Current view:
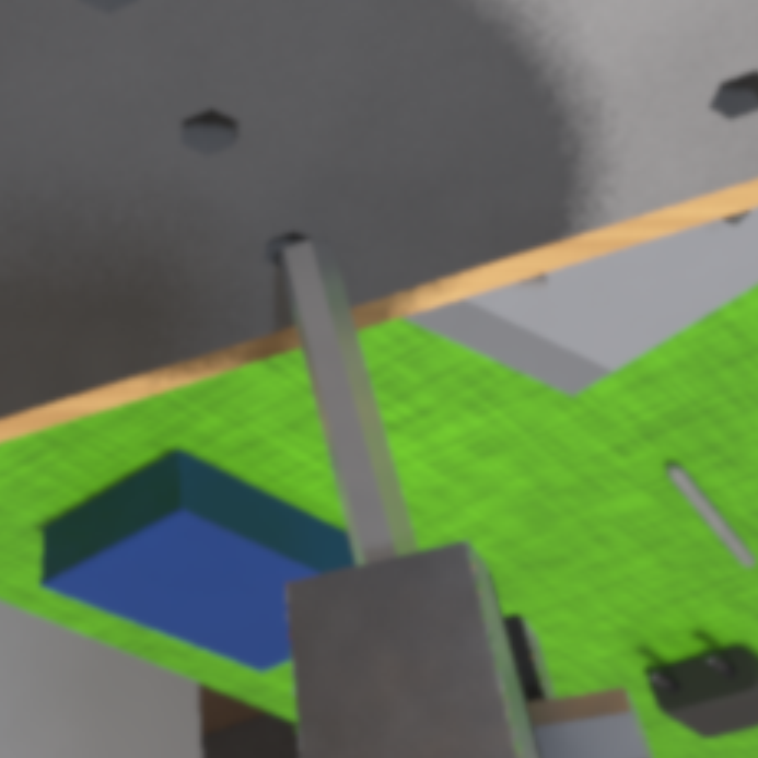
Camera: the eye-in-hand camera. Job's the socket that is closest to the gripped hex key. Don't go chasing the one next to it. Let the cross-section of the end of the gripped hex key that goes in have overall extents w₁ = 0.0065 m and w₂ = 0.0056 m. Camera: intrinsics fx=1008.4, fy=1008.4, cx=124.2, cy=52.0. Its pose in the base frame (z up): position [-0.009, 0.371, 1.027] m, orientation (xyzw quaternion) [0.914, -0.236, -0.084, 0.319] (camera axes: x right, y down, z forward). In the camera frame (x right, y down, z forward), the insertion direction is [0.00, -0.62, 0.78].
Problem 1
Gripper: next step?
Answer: Tilt the gripped hex key's rear end 5° left and 21° toward the camera, pivoting on its tip. Shift the gripped hex key 0.2 cm left and 0.1 cm away from the camera. Then push it straight in.
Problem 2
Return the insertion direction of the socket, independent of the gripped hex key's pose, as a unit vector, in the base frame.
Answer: [0.00, 0.00, -1.00]
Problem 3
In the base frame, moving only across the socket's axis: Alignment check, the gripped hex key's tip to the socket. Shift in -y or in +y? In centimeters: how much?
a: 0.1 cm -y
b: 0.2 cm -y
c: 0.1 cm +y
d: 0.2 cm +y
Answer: a
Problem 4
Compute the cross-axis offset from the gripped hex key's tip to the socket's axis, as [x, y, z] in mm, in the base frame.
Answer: [-1.9, -0.9, 0.0]
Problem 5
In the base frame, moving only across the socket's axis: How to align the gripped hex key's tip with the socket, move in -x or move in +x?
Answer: -x
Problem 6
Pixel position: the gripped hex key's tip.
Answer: [303, 248]
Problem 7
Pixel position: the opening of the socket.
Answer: [290, 251]
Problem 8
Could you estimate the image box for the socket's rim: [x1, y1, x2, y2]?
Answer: [264, 232, 317, 268]
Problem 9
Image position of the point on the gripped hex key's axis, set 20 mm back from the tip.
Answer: [351, 425]
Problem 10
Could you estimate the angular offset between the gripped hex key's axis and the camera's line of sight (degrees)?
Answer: 71
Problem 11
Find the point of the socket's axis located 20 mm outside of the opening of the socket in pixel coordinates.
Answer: [315, 402]
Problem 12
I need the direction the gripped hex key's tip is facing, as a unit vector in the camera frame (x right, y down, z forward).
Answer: [-0.16, -0.83, 0.53]
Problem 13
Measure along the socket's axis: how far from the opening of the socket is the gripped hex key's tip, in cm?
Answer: 0.1 cm
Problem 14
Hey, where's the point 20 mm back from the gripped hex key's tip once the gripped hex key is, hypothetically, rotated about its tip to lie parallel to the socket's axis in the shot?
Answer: [330, 401]
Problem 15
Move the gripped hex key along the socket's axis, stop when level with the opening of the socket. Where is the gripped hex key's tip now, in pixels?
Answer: [302, 241]
